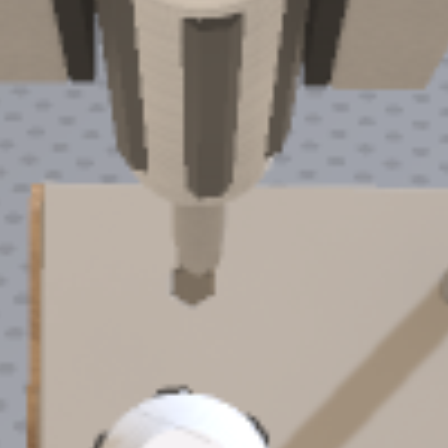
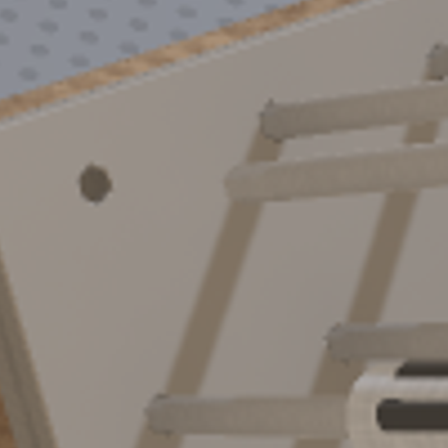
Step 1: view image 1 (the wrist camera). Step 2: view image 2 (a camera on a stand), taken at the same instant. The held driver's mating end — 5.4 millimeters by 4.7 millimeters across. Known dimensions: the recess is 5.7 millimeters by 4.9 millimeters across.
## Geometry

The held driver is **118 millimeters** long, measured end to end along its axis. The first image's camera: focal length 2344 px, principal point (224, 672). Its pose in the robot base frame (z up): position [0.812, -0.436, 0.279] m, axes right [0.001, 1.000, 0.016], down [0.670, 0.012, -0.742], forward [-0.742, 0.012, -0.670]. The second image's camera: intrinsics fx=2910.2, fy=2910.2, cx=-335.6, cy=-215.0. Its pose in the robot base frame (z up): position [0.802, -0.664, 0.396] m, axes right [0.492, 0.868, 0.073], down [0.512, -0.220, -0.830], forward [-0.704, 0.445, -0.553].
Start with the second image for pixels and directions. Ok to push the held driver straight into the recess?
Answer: No. Move the held driver 0.2 cm up in the image and 0.1 cm toward the camera. Then slide it straight in.
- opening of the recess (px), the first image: (191, 282)
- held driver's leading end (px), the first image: (198, 252)
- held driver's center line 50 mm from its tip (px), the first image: (199, 145)
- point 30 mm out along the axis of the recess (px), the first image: (191, 235)
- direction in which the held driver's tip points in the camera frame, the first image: [-0.01, 0.01, 1.00]
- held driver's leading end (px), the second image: (237, 184)
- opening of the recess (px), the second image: (95, 184)
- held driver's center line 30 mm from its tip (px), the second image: (379, 170)
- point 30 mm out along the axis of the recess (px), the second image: (217, 171)
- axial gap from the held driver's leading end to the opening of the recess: 3.2 cm
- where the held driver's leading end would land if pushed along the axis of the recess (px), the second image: (104, 198)
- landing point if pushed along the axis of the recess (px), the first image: (198, 301)
